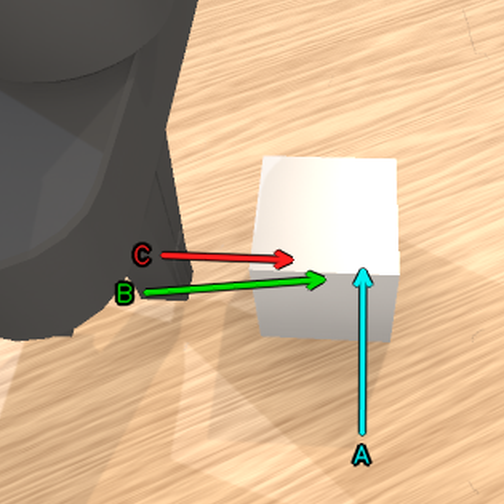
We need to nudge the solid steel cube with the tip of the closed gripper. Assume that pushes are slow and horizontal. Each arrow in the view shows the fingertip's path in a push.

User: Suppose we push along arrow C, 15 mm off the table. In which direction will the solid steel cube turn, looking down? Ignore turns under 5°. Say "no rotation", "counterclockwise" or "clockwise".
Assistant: no rotation
